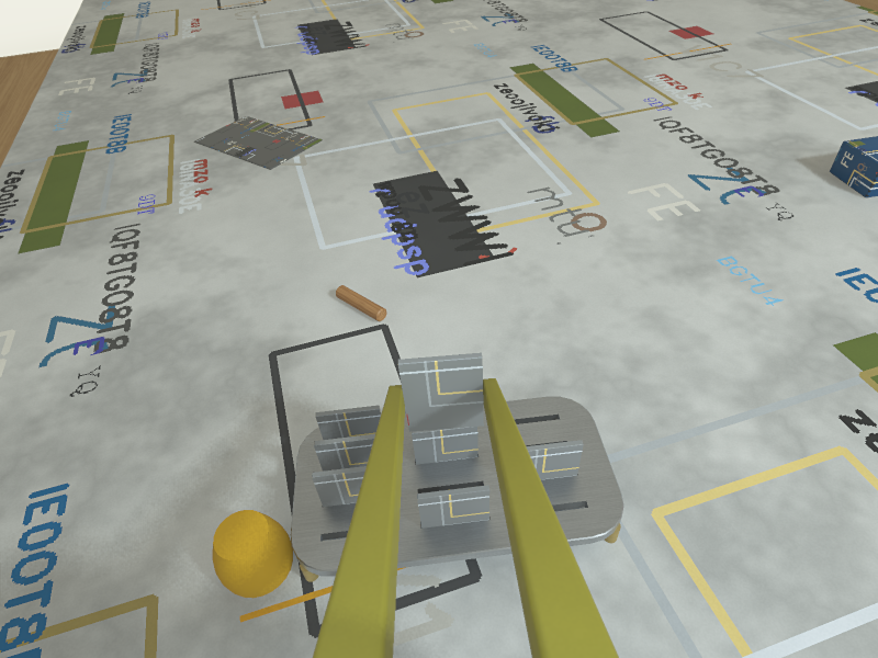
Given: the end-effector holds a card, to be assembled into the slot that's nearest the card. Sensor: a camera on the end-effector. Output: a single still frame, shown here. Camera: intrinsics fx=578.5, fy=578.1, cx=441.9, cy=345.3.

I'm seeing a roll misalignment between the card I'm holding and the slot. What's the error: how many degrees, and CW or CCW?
3° CW
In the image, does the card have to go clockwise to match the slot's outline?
No.
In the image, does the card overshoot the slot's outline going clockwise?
Yes.
